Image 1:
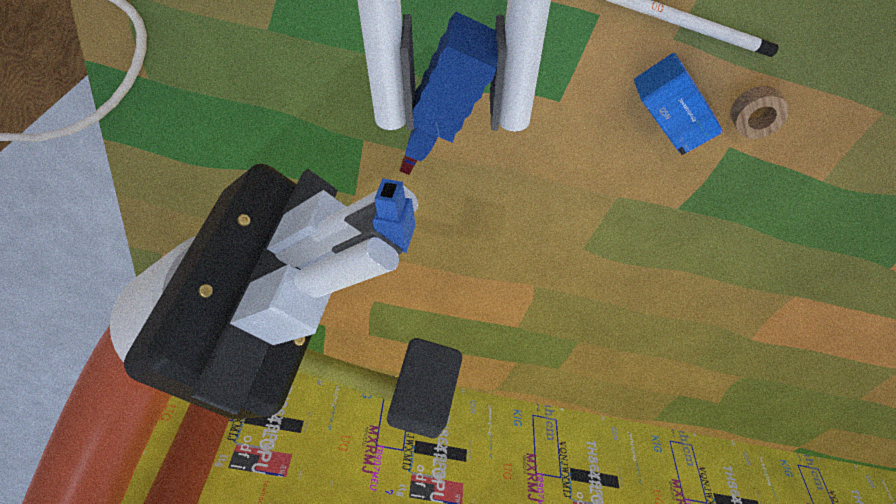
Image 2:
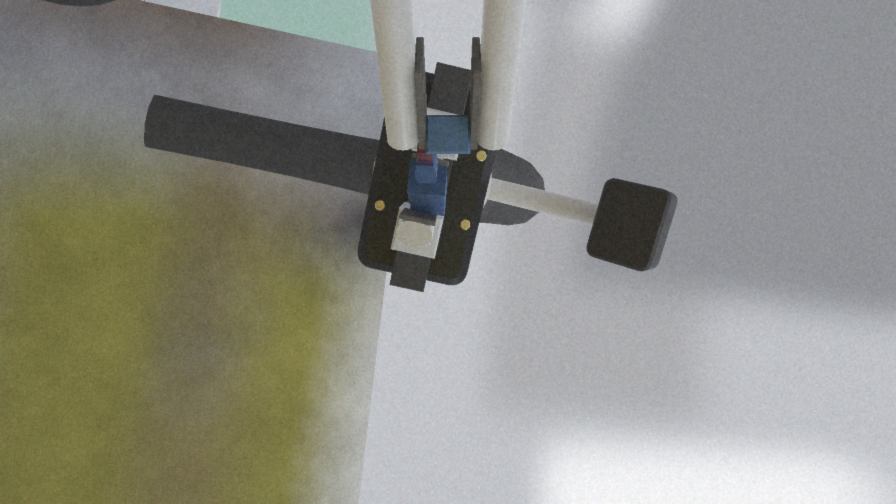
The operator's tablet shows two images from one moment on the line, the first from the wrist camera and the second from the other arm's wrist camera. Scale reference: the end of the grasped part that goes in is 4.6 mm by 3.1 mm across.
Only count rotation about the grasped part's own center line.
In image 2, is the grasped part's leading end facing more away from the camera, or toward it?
toward
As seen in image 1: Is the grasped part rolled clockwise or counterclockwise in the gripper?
clockwise
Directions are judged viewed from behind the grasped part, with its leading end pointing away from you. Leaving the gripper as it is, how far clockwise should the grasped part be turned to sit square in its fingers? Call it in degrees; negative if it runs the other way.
-10
